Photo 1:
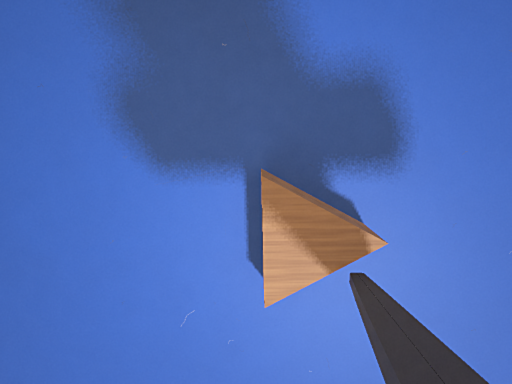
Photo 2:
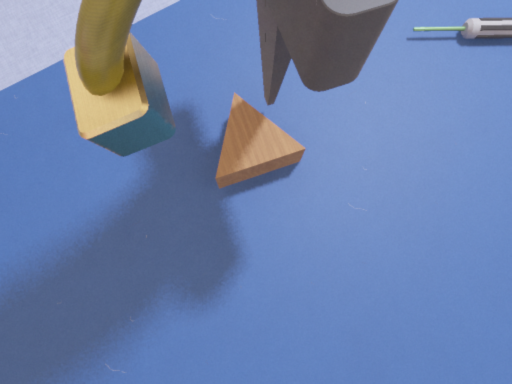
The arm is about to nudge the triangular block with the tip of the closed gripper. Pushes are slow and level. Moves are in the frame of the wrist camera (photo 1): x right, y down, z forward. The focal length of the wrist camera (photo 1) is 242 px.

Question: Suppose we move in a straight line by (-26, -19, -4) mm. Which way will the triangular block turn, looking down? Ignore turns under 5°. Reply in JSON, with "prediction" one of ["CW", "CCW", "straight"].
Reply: {"prediction": "straight"}
